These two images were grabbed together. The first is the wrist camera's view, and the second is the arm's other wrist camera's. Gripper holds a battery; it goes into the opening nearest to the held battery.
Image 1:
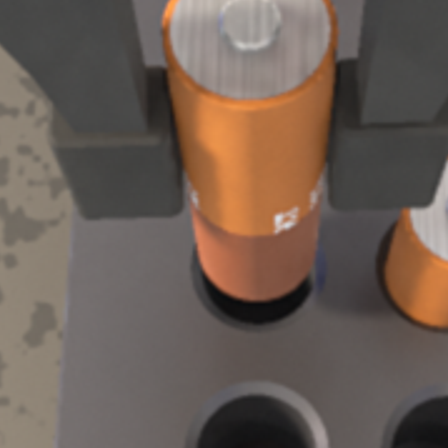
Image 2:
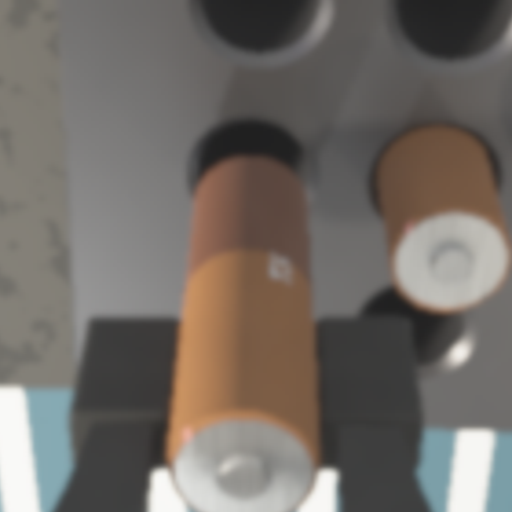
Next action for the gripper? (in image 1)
It's lined up and straight, so guide it straight in.
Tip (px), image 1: (257,245)
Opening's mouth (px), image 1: (258,266)
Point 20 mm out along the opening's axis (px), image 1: (256,207)
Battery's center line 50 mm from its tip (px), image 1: (250,28)
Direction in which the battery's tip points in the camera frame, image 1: [0.01, 0.37, 0.93]
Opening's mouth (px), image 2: (252,175)
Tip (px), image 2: (251,206)
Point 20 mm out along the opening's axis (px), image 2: (250,257)
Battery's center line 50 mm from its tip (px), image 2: (243,473)
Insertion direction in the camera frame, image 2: [0.03, -0.58, 0.82]
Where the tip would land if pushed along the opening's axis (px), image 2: (252,175)
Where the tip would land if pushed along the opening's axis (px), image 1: (258,266)
